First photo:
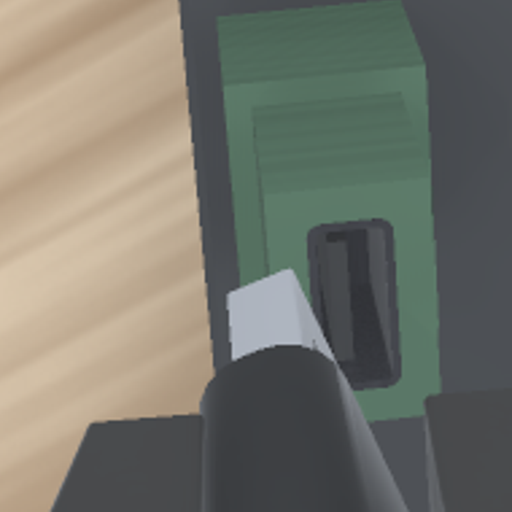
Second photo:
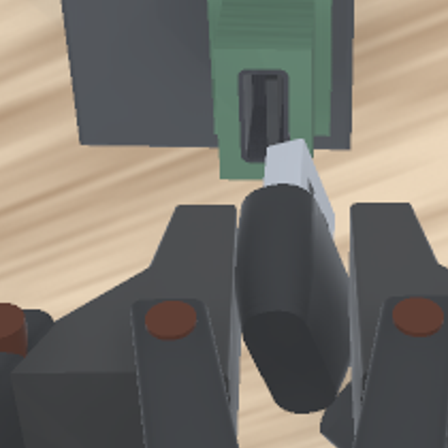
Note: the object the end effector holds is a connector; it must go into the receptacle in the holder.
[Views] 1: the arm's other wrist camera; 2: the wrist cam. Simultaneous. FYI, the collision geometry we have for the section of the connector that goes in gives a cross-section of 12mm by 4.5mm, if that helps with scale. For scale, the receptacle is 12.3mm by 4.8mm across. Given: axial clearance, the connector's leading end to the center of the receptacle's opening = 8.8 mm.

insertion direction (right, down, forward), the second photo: [0.03, -0.59, 0.81]
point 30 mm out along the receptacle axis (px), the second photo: [246, 280]
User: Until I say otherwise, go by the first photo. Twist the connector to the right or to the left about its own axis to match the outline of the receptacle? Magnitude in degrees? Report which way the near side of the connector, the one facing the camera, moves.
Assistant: 18 deg right
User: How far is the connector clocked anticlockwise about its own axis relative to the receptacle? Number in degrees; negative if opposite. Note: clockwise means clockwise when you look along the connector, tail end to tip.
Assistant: 18
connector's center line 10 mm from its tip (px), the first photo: [309, 456]
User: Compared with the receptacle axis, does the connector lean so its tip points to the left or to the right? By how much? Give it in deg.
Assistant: 0 deg
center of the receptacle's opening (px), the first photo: [354, 307]
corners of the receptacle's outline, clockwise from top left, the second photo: [243, 73], [283, 74], [284, 158], [246, 158]
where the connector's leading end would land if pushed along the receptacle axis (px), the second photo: [304, 138]
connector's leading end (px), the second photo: [301, 181]
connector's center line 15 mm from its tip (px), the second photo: [296, 266]
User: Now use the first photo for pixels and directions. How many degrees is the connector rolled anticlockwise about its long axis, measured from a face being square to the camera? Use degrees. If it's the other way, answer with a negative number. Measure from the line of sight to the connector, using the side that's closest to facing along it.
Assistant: 15
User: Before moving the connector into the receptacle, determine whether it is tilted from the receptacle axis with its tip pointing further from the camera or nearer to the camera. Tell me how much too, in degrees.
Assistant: 1 deg further
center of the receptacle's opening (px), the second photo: [264, 117]
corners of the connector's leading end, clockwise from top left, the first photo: [225, 292], [291, 264], [361, 414], [297, 440]
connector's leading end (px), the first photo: [294, 354]
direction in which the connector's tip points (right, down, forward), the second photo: [0.03, -0.60, 0.80]
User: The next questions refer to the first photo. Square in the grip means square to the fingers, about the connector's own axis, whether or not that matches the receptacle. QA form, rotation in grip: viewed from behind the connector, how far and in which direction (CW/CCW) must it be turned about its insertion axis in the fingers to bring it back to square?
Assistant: 18° CW
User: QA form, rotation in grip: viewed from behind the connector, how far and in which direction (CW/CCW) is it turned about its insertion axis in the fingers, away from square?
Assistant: 18° CCW
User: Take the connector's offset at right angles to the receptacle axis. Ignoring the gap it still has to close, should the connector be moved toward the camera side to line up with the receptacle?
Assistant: No
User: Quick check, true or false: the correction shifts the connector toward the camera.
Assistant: False
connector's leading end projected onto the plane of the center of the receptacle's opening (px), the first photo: [283, 276]
